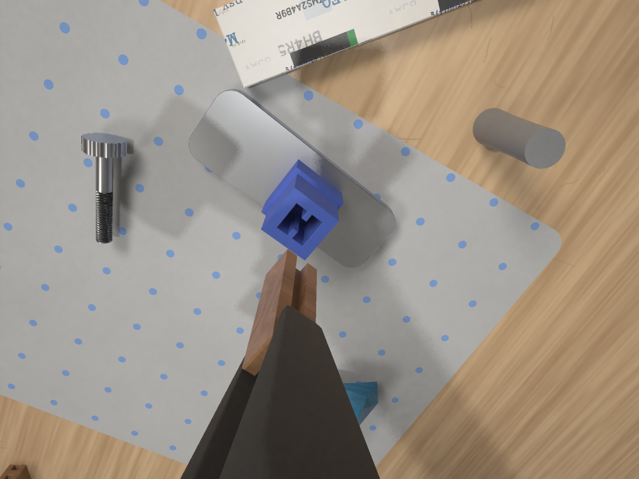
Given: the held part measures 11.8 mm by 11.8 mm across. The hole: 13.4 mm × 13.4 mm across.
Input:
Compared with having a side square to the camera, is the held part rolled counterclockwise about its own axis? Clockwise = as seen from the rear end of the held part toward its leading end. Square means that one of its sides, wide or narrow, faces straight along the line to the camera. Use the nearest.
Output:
No
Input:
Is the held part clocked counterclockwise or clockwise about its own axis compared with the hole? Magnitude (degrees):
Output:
0 degrees
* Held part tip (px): (291, 271)
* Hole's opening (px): (299, 225)
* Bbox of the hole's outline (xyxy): [277, 205, 321, 244]
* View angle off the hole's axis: 21 degrees
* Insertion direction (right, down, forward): [0.01, -0.39, 0.92]
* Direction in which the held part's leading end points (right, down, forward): [0.00, -0.39, 0.92]
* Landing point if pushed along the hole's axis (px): (298, 225)
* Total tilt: 0 degrees
